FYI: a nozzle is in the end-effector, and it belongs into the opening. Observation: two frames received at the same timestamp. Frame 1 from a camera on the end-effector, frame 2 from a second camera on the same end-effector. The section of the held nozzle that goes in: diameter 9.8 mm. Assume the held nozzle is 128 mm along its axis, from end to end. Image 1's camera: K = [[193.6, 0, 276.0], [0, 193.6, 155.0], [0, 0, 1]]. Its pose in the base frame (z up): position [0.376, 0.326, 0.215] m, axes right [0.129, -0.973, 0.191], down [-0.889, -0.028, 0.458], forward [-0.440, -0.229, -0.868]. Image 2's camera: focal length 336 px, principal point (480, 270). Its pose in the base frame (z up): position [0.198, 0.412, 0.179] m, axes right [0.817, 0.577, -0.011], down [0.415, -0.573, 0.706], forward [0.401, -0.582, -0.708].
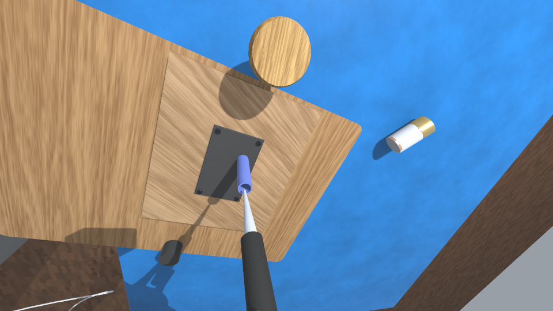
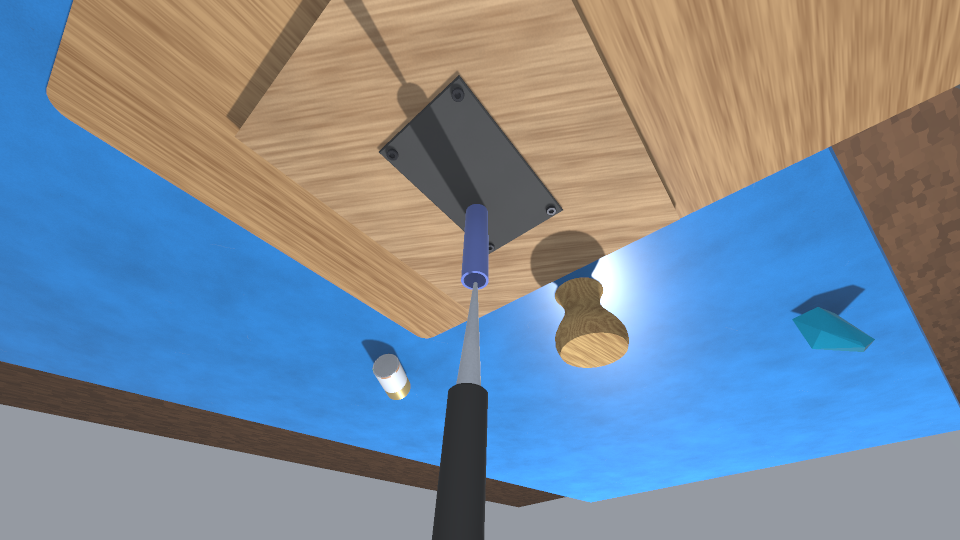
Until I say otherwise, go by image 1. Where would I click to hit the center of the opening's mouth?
(245, 188)

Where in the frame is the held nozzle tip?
(244, 190)

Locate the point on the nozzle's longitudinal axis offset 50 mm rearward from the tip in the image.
(250, 234)

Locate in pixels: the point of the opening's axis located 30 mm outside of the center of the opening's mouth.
(247, 211)

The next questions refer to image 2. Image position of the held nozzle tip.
(475, 283)

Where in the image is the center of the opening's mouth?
(474, 280)

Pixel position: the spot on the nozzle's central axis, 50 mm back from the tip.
(468, 381)

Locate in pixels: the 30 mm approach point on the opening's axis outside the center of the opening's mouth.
(473, 331)

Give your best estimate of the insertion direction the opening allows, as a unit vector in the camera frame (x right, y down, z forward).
[0.01, -0.71, 0.71]

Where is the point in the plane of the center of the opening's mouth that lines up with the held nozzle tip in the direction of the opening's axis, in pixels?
(475, 279)

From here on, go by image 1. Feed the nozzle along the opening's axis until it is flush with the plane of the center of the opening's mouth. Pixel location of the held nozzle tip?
(244, 188)

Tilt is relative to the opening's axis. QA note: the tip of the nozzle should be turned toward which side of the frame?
Right

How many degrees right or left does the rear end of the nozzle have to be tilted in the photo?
2° left.
